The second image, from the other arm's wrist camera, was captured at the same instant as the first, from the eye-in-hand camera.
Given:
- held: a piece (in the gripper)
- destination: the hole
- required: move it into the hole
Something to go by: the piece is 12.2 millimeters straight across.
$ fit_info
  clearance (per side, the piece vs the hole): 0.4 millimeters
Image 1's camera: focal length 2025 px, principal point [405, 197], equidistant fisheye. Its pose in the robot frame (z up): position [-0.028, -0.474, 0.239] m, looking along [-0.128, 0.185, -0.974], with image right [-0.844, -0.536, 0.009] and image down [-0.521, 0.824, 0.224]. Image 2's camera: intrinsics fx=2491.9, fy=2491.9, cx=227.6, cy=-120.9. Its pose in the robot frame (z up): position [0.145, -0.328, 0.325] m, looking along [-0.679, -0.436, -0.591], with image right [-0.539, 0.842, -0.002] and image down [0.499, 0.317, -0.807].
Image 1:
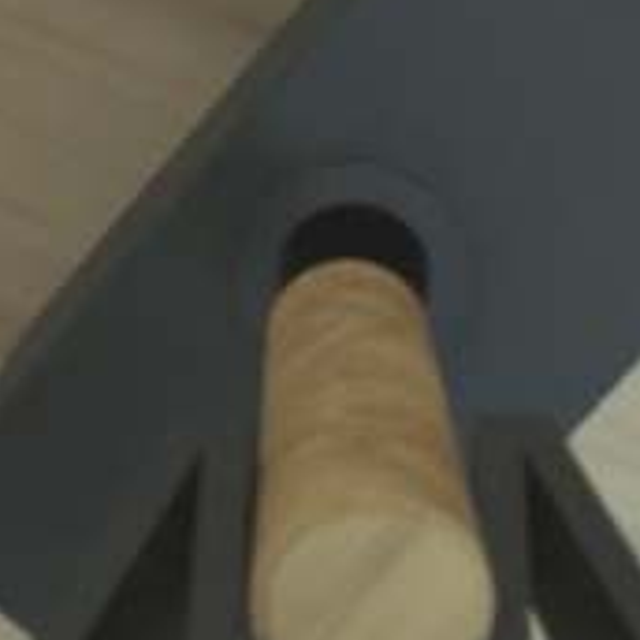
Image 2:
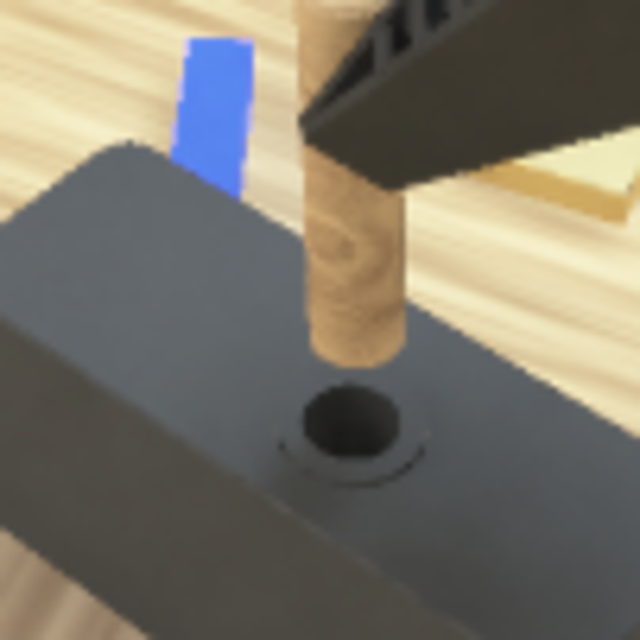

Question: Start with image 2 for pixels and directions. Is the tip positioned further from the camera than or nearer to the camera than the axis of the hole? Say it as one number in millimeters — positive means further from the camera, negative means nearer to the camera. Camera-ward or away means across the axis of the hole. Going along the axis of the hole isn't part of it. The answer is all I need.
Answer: 0
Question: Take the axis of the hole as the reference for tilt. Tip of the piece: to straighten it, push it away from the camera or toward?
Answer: Away
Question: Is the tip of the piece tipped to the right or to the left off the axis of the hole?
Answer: Right
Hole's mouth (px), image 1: [353, 277]
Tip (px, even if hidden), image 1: [347, 336]
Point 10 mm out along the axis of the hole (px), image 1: [351, 310]
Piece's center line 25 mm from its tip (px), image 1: [356, 430]
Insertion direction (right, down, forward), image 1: [-0.01, -0.22, 0.97]
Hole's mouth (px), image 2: [351, 421]
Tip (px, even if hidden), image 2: [357, 338]
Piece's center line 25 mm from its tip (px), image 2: [353, 189]
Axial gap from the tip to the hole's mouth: 16 mm
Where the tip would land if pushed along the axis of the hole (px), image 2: [354, 423]
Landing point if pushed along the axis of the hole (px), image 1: [351, 281]
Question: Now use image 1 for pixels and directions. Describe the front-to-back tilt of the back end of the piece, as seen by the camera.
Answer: Leaning toward the camera
